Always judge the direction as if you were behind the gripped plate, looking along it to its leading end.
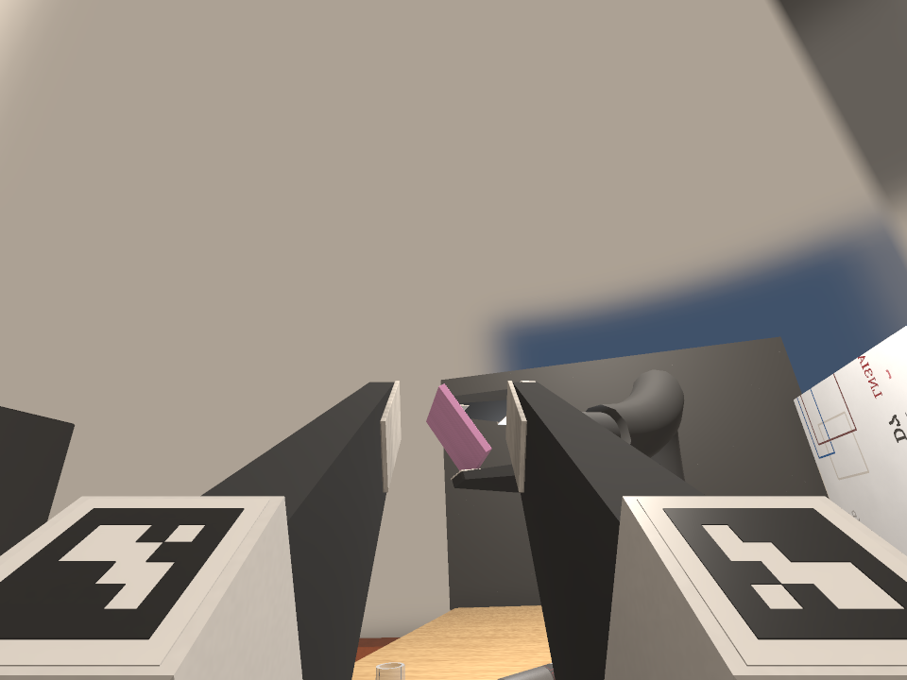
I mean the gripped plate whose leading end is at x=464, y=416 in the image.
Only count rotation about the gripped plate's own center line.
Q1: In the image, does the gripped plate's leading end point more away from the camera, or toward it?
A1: Toward
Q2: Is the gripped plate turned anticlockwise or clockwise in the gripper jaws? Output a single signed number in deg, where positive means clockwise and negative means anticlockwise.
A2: +20
